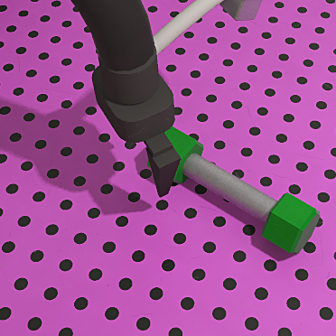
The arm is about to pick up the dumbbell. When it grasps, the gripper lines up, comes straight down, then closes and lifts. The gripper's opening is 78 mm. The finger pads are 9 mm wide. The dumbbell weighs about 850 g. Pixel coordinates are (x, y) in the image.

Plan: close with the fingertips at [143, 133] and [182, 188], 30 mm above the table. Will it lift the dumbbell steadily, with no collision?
No.
